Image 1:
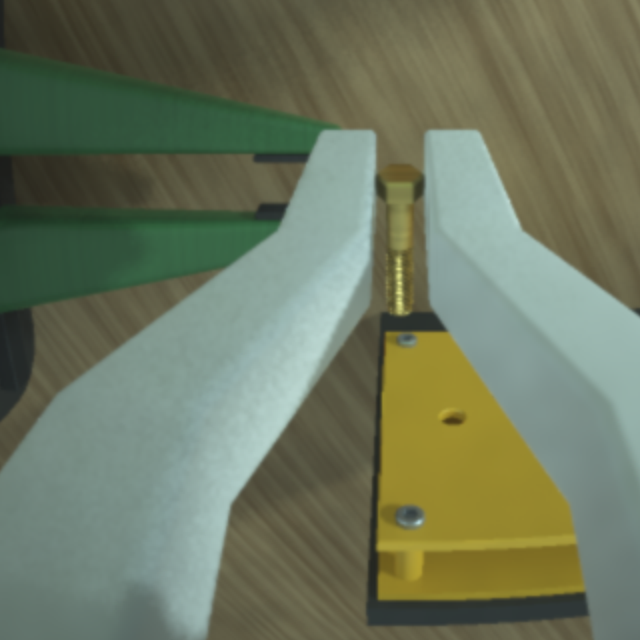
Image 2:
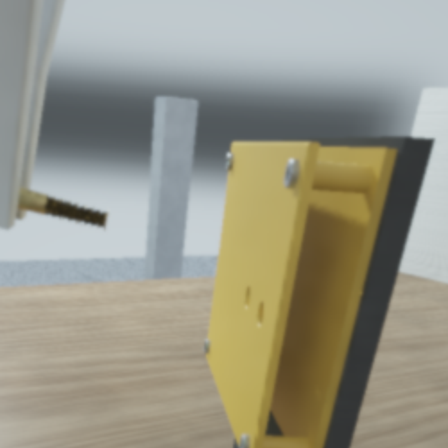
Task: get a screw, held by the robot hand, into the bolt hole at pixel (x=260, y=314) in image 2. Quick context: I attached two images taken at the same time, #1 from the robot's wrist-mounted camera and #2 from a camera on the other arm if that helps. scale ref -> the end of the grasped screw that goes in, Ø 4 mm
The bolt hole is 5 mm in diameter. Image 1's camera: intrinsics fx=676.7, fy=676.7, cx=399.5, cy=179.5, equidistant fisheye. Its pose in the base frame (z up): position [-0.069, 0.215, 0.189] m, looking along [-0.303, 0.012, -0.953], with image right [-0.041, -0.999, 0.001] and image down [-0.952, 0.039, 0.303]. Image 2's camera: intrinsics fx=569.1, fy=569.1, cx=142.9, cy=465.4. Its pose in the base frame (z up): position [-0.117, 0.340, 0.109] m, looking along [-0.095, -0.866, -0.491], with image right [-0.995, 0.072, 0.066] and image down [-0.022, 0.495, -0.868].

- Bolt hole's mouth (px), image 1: x=453, y=416
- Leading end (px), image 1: x=400, y=308
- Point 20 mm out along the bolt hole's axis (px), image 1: x=457, y=335
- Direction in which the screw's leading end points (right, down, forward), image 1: [0.00, 0.88, 0.47]
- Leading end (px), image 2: x=107, y=221
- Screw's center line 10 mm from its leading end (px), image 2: x=57, y=207
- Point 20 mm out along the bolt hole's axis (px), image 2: x=176, y=309
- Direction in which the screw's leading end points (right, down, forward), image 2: [0.97, 0.20, 0.15]
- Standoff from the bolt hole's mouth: 36.5 mm
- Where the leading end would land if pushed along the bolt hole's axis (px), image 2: x=287, y=233
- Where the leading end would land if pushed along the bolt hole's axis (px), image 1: x=398, y=479

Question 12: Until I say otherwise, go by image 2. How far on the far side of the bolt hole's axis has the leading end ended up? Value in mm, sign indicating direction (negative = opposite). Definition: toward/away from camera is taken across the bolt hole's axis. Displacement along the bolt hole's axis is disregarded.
-14.6

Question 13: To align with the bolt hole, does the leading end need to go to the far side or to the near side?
Far side

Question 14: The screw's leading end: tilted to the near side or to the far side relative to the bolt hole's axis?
Far side

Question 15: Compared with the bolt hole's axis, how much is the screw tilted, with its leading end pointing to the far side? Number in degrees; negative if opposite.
2

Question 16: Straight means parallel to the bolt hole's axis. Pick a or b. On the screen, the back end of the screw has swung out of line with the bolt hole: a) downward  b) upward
b

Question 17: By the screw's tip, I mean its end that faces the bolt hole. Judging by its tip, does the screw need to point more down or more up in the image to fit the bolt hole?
up
